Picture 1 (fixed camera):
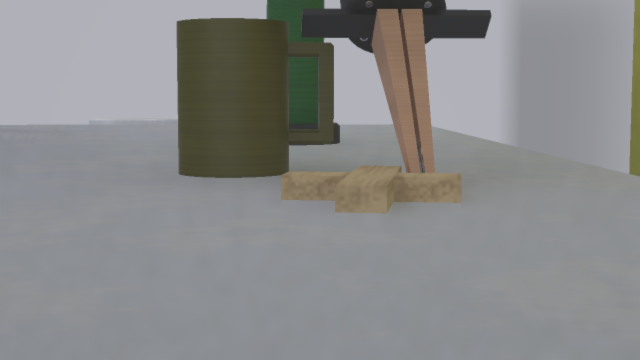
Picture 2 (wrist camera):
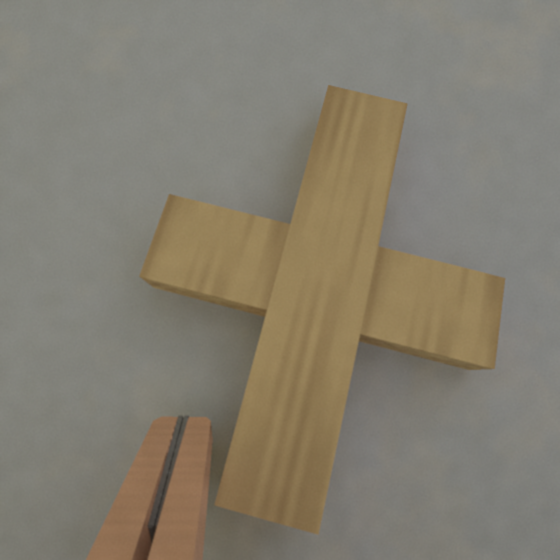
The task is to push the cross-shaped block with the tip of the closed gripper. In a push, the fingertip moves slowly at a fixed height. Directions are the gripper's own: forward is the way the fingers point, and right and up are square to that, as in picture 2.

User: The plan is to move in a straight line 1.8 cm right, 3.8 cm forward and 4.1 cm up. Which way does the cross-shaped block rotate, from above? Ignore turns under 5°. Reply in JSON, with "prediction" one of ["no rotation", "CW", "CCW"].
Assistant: {"prediction": "CW"}

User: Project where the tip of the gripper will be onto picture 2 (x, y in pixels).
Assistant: (269, 197)

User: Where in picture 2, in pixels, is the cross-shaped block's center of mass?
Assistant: (321, 283)

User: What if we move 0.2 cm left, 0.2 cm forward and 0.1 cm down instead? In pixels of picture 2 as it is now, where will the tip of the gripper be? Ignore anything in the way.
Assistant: (178, 421)

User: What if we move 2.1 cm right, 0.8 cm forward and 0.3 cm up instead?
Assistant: (277, 389)
